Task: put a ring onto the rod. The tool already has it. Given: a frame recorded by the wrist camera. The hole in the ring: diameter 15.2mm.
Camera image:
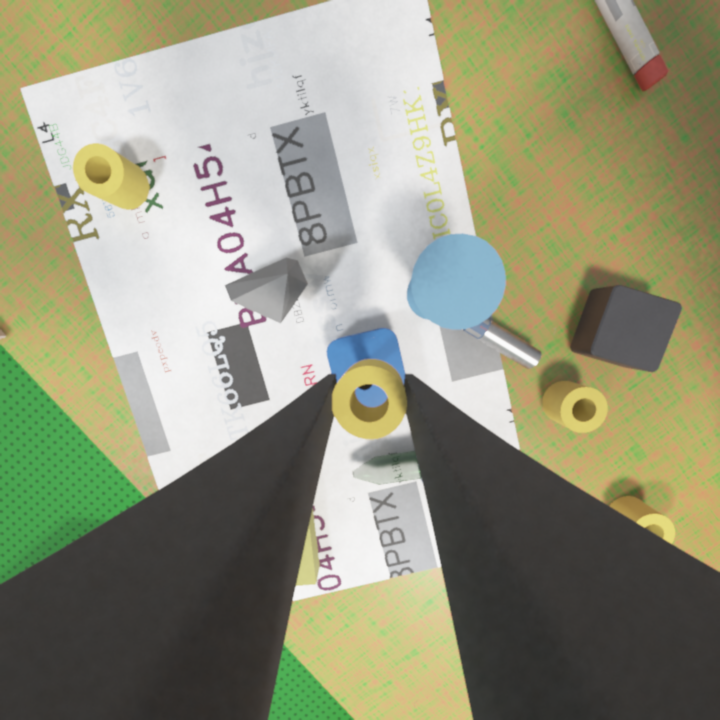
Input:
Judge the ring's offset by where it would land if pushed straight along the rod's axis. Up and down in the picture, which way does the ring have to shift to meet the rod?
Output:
Up

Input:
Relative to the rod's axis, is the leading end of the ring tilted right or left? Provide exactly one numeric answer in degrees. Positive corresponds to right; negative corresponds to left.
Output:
3.4
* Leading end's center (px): [372, 390]
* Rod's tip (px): [364, 381]
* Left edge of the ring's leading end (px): [340, 390]
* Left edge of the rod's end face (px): [355, 381]
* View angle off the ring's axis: 13.6 deg
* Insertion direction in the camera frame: [0.00, -0.11, 0.99]
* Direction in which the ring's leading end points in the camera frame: [0.06, -0.12, 0.99]
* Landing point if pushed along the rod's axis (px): [371, 388]
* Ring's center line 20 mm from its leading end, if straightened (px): [372, 401]
